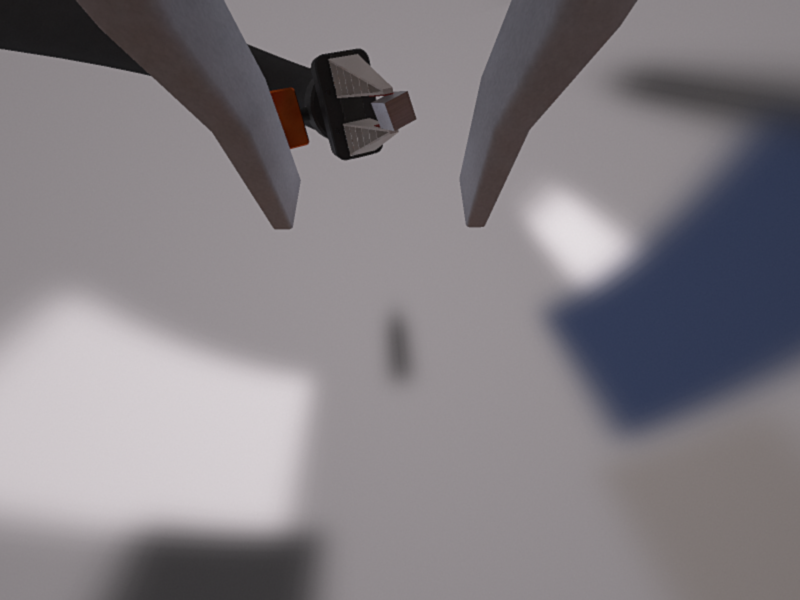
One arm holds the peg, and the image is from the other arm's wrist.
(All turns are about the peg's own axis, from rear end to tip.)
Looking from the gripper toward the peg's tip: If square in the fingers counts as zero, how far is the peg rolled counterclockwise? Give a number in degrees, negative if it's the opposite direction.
-14
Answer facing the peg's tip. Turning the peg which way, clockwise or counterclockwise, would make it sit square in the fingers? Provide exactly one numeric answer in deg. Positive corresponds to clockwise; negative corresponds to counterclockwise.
14
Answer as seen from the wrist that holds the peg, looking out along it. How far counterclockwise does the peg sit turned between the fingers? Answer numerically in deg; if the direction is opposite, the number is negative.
-14
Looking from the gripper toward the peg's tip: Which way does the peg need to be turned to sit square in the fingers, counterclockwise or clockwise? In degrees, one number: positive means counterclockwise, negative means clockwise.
14
